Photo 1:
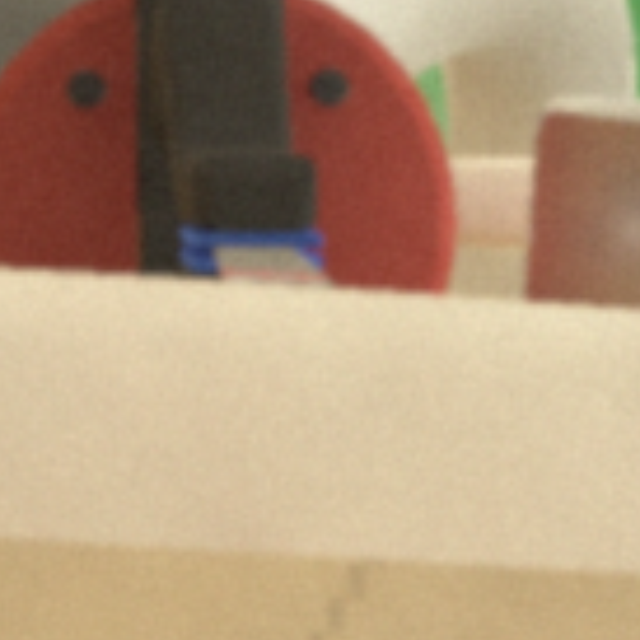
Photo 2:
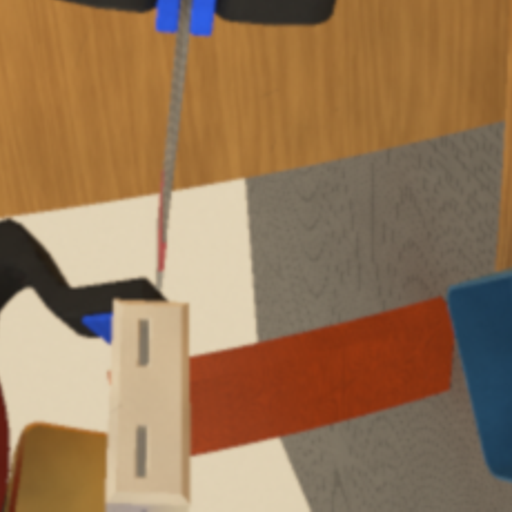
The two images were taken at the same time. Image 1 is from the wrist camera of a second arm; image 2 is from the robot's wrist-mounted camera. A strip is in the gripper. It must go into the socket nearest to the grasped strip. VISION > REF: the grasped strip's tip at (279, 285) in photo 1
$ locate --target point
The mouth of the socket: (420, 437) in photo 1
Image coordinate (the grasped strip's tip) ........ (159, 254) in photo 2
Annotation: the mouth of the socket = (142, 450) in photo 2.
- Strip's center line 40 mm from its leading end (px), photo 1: (257, 252)
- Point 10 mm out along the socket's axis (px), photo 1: (392, 400)
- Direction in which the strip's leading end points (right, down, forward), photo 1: [0.00, 0.18, -0.98]
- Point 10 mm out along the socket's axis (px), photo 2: (143, 434)
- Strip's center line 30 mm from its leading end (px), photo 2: (178, 70)
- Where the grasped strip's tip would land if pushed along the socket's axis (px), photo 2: (142, 440)
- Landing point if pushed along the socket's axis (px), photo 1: (371, 436)
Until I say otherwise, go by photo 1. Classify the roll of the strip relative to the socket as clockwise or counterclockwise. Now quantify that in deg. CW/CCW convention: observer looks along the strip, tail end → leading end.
0°
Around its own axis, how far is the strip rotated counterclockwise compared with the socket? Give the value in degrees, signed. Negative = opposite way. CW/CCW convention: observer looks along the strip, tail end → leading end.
0
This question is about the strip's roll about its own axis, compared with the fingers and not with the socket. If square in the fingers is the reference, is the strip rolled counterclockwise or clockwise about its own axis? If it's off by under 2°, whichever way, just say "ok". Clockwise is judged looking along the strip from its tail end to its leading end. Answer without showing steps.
Counterclockwise
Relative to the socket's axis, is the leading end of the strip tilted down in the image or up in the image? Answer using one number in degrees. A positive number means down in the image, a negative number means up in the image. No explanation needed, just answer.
0
